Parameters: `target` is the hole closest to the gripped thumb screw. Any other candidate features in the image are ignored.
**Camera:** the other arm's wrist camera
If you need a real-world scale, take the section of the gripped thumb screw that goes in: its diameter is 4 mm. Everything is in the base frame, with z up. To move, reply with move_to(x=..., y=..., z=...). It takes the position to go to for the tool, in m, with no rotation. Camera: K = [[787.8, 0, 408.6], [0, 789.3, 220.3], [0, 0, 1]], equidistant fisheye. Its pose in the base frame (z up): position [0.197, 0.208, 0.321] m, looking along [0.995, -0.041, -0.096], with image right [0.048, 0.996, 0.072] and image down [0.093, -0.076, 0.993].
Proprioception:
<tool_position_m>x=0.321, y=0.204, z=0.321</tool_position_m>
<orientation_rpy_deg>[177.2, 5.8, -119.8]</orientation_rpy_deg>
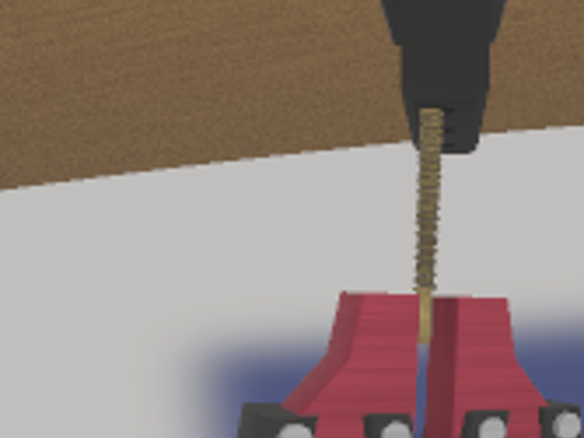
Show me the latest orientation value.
[177.2, 5.8, -119.8]
